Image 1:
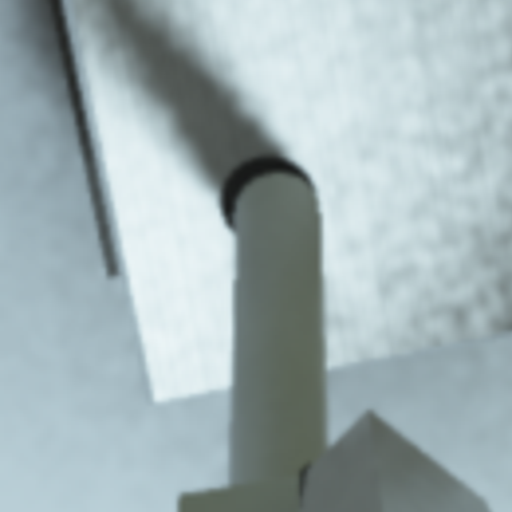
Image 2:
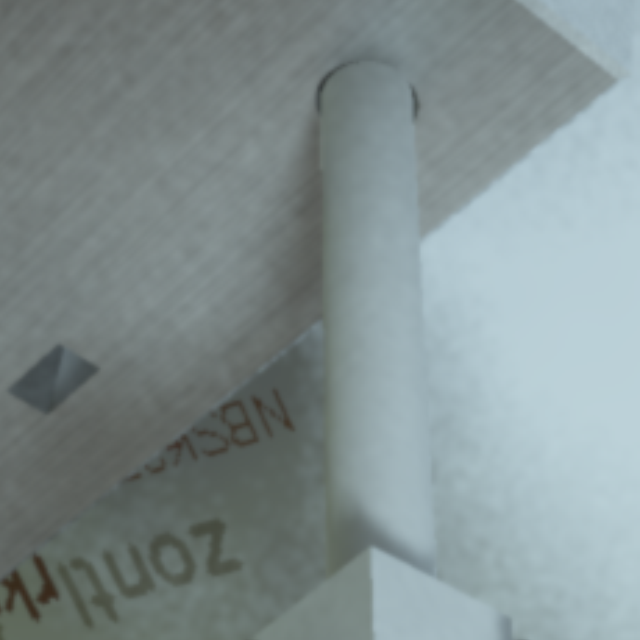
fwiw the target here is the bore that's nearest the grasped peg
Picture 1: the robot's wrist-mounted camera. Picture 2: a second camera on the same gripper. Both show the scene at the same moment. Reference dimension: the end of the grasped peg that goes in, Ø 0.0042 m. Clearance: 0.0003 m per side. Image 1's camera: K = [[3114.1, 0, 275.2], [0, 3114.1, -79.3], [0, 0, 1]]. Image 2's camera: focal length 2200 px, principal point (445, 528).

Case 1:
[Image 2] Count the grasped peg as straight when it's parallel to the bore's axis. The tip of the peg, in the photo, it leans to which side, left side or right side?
left

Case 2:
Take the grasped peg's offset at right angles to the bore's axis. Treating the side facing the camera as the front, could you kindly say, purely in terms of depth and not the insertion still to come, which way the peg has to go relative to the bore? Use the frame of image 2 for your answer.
Toward the back
